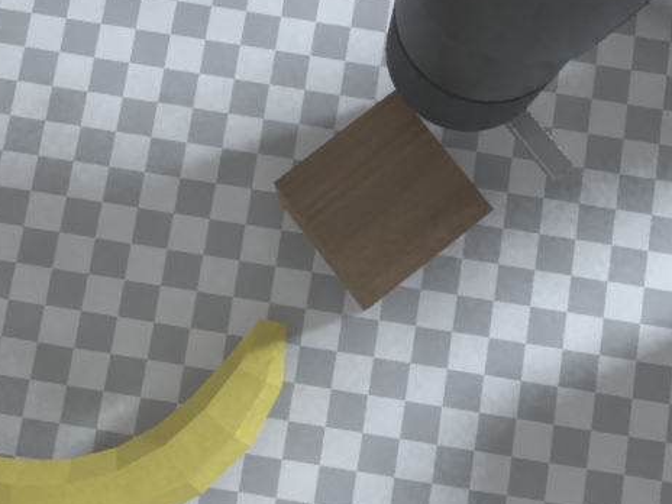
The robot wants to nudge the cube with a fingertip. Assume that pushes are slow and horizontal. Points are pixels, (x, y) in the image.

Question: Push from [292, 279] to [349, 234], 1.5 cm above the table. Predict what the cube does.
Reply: It slides along with almost no turn.
